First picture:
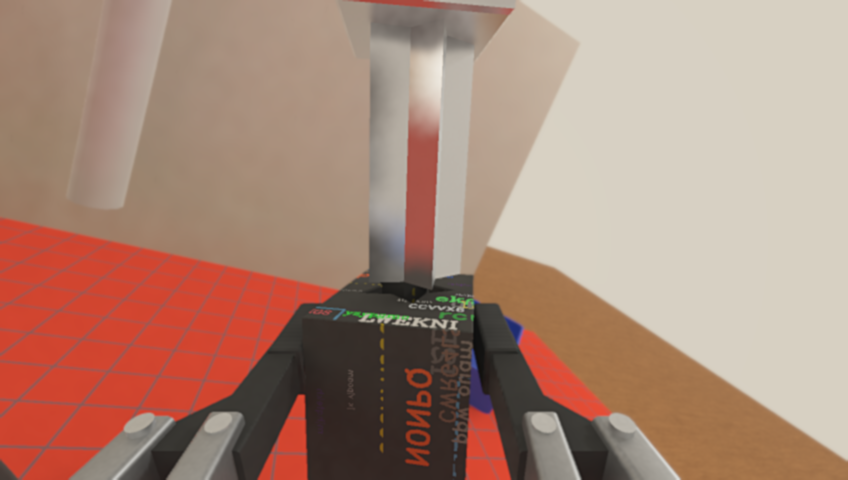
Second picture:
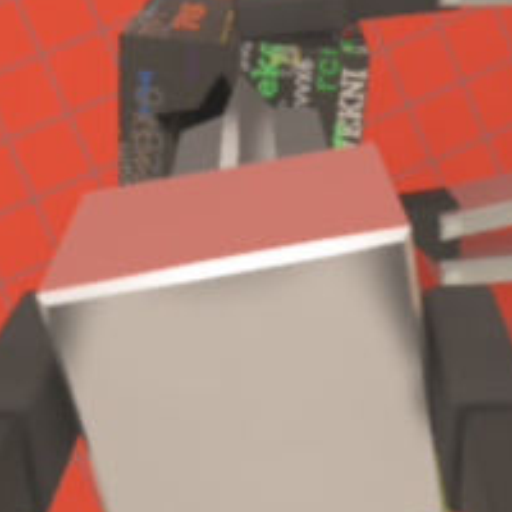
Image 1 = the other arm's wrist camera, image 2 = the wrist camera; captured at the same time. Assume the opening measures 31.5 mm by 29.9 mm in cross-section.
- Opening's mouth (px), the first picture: x=406, y=286
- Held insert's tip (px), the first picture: x=411, y=273
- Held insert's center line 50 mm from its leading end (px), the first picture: x=416, y=112
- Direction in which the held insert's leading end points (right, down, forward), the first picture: [-0.04, 0.98, 0.20]
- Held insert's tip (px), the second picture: x=253, y=141
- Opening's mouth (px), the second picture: x=219, y=140
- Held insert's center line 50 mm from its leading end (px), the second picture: x=255, y=235
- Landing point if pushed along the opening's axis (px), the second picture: x=254, y=130
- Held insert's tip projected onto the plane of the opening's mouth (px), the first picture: x=410, y=294
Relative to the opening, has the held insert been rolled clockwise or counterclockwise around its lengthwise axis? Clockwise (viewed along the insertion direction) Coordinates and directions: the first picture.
Counterclockwise
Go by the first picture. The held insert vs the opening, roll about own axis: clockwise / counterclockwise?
Counterclockwise
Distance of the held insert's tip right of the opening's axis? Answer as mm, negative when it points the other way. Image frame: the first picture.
1.5
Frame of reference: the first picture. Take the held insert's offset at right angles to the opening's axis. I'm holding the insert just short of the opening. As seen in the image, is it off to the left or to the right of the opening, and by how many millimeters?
To the right, 1.5 mm
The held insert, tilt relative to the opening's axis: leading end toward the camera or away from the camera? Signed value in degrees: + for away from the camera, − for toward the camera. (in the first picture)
3
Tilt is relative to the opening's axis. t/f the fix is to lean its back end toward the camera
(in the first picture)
false
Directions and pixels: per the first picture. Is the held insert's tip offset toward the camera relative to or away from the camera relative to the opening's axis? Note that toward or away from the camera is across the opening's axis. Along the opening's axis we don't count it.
Toward
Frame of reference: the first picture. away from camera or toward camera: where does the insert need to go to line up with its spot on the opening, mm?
away from camera, 8.6 mm
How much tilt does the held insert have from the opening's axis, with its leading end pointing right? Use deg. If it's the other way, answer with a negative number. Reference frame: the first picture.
-1
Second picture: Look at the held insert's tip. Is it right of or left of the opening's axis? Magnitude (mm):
Right, 7.8 mm
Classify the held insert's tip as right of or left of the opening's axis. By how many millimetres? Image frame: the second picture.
Right, 7.8 mm
